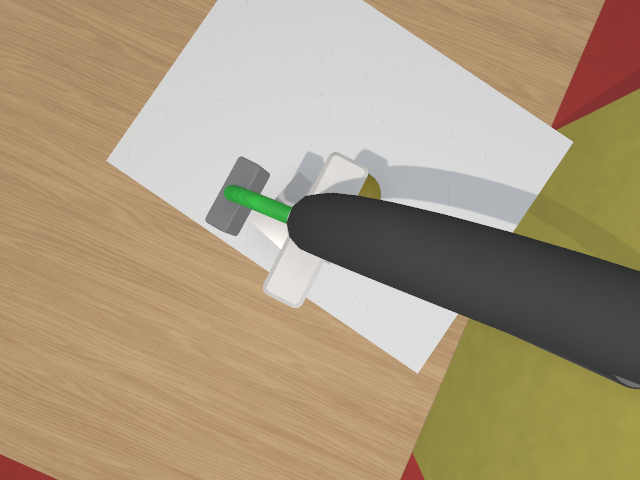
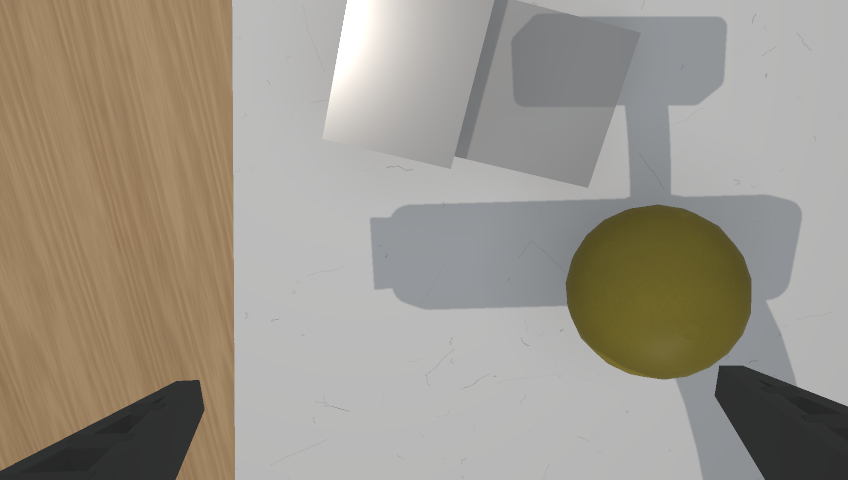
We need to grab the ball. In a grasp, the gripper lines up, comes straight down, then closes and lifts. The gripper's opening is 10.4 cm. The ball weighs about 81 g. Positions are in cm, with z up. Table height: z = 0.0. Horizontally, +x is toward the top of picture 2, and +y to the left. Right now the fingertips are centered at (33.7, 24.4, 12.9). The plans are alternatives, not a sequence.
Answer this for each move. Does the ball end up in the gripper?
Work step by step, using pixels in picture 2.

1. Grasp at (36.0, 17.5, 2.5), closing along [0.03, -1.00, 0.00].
Open fingertips: (489, 171) and (780, 163)
Their height above the table: 2.5 cm
Way in: clear.
Between the pads: nothing. They close 1.0 cm to the side of it.
Answer: No.

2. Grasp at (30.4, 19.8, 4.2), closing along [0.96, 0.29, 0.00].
Open fingertips: (534, 197) and (596, 444)
Their height above the table: 4.2 cm
Way in: clear.
Between the pads: nothing. They close 0.2 cm to the side of it.
Answer: No.
